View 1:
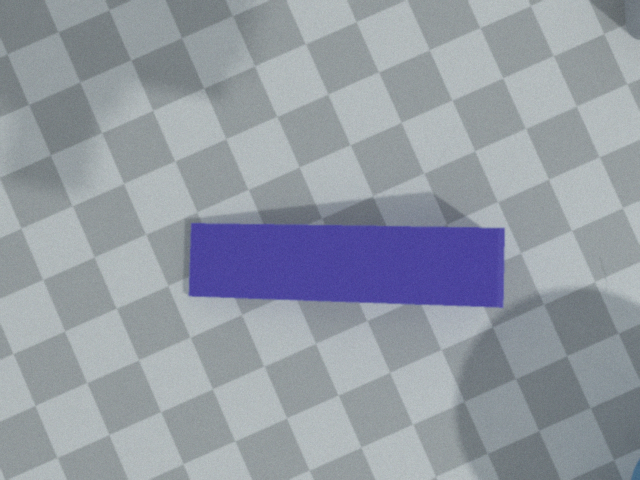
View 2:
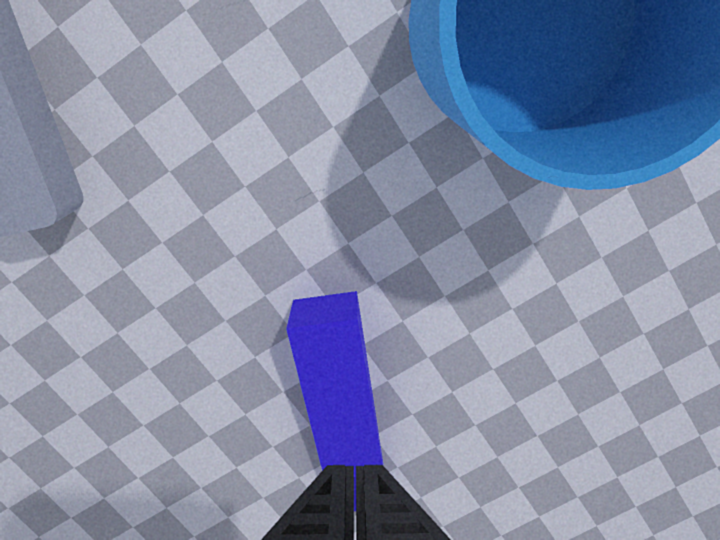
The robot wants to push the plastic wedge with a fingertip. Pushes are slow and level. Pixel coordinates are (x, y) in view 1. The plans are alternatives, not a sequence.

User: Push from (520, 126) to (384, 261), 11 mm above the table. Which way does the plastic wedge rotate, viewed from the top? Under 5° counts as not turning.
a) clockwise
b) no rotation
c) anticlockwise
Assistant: a

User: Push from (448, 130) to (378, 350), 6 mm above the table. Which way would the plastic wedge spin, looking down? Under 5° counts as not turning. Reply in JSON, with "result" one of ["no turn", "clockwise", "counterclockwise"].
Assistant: {"result": "clockwise"}

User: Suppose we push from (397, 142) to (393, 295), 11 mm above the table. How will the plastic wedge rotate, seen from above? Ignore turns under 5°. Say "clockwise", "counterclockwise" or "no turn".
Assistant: clockwise

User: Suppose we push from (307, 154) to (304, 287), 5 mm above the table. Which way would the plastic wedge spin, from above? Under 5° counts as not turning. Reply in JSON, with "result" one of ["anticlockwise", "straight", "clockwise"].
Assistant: {"result": "anticlockwise"}

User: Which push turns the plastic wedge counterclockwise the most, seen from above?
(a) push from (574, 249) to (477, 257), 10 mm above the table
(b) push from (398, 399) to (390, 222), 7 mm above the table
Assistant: (b)

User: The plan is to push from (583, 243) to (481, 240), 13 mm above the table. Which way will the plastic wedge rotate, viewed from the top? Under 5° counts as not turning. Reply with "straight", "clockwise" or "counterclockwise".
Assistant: straight

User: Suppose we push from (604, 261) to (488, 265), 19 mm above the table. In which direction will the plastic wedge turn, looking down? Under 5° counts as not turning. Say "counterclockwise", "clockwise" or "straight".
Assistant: straight

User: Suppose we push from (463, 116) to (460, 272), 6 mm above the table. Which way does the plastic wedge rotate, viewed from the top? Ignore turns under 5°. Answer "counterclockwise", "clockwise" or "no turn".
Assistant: clockwise

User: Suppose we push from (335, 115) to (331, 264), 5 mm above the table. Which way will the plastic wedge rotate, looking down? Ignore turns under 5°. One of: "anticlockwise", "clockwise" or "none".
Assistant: anticlockwise

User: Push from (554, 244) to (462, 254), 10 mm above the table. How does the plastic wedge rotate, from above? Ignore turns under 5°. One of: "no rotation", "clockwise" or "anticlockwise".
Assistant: no rotation

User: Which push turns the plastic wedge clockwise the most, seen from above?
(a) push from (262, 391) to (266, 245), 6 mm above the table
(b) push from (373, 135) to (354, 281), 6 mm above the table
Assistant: (a)

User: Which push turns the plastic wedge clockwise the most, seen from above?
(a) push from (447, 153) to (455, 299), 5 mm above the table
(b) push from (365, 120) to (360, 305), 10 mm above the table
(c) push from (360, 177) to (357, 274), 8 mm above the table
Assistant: (a)
